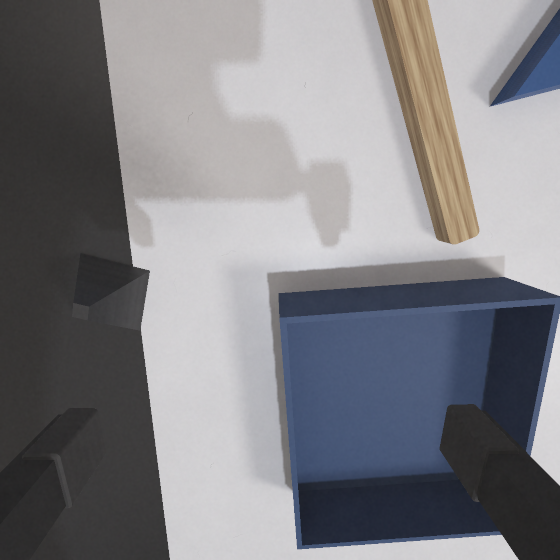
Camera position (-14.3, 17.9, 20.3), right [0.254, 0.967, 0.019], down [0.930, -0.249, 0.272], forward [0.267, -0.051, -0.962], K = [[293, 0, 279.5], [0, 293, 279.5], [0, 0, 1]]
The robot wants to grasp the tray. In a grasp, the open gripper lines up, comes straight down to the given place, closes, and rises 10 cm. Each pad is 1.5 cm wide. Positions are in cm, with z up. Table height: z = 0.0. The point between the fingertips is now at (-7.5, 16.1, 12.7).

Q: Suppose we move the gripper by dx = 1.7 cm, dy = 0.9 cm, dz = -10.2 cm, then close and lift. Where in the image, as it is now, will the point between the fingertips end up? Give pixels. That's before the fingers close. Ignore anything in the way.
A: (294, 329)

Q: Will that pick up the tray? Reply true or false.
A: true

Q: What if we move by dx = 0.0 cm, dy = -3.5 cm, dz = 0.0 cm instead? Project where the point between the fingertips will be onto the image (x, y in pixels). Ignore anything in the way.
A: (167, 454)

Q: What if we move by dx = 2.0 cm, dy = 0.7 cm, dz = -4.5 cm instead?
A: (298, 386)
